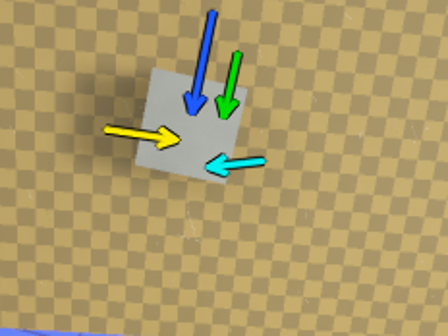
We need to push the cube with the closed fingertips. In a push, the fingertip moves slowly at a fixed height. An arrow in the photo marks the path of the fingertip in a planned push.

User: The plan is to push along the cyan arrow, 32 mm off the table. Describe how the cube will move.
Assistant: It slides, and turns clockwise by about 25° (seen from above).
